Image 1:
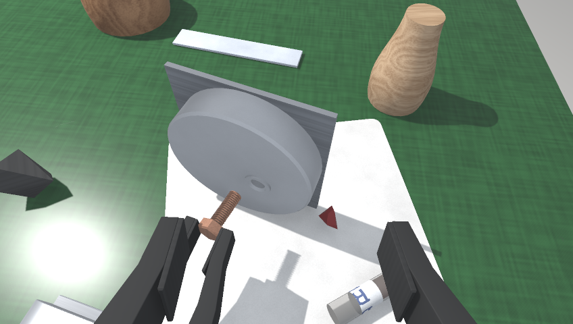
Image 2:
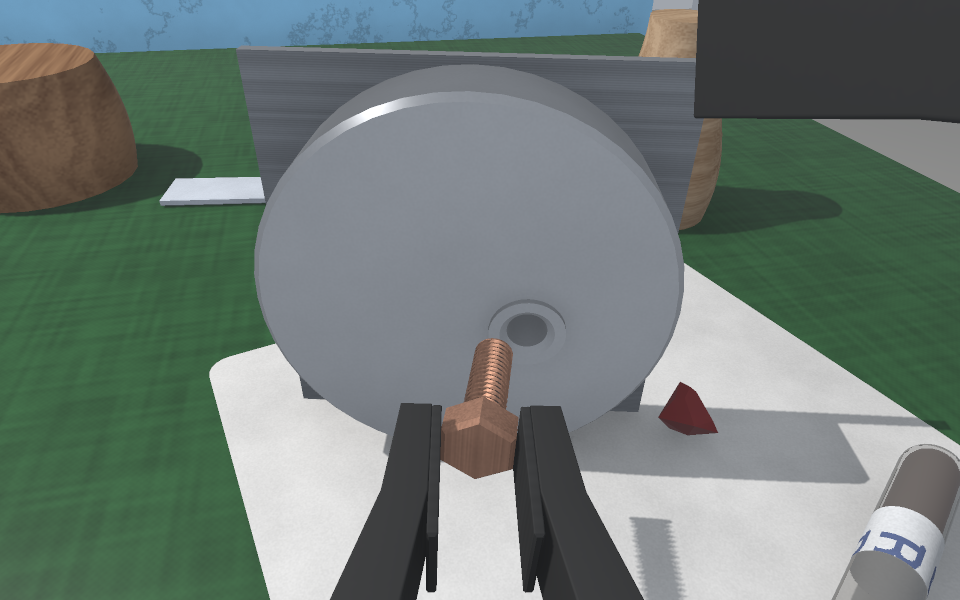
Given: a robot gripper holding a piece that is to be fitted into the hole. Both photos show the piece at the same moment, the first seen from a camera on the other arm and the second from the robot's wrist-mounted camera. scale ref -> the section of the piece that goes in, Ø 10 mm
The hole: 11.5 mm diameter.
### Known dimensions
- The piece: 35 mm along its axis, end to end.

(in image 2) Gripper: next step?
Tilt the piece's rear end 4 deg right and 4 deg farther from the camera, pivoting on its tip. Shift the piece 8.9 mm right and 6.5 mm farther from the camera. Then slide it straight in.
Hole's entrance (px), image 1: (256, 185)
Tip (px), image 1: (235, 194)
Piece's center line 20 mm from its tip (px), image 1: (220, 216)
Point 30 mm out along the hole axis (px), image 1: (239, 219)
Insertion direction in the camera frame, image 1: [0.37, -0.76, 0.53]
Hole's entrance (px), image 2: (527, 335)
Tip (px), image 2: (493, 353)
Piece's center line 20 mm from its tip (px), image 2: (485, 404)
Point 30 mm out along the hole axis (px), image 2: (529, 411)
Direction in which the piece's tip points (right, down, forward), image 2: [0.12, -0.51, 0.85]
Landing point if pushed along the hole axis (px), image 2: (495, 316)
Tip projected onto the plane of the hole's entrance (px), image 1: (245, 177)
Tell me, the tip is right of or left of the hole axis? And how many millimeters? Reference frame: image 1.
10.6 mm left
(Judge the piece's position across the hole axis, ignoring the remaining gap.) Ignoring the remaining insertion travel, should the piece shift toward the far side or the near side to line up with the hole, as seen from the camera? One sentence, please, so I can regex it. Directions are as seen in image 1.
It should shift toward the far side.
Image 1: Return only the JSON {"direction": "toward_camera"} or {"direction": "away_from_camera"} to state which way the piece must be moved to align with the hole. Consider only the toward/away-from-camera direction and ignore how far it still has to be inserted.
{"direction": "away_from_camera"}
